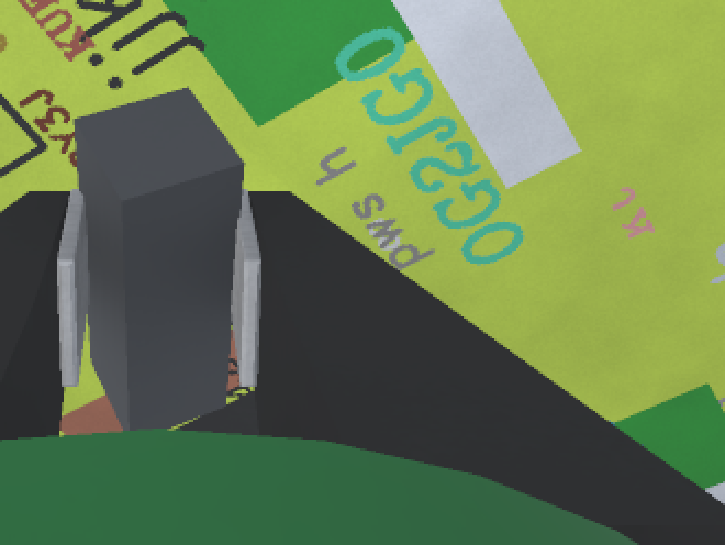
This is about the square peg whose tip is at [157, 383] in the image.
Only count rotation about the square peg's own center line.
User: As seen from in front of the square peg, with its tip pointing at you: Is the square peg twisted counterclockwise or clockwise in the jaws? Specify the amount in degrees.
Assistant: clockwise, 24°
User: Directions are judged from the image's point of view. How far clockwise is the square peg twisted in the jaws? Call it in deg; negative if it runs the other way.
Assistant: -24
